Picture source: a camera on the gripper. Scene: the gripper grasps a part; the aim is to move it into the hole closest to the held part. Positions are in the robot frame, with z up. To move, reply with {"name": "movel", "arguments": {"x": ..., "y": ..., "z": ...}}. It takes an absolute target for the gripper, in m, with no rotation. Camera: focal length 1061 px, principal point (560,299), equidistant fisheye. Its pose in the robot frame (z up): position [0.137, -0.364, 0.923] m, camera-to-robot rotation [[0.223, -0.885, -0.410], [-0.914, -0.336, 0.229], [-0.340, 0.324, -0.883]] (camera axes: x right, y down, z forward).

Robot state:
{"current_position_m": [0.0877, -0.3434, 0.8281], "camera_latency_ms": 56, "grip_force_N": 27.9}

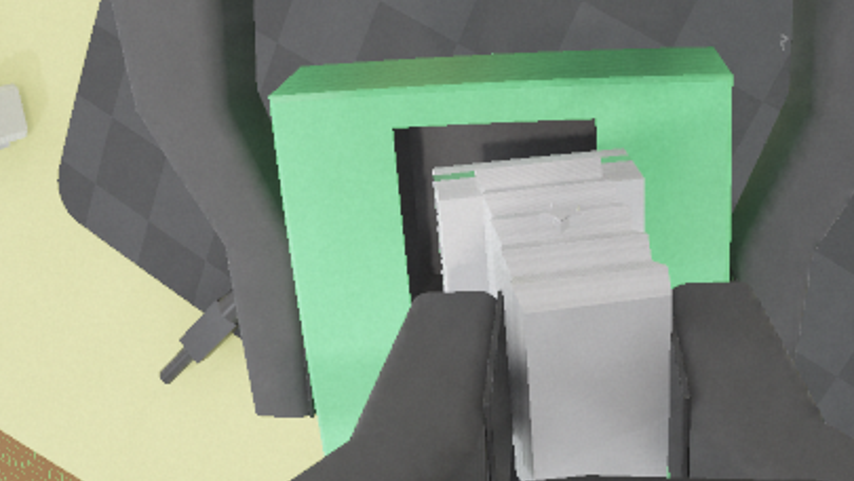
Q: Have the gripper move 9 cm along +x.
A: {"name": "movel", "arguments": {"x": 0.1777, "y": -0.3434, "z": 0.8281}}
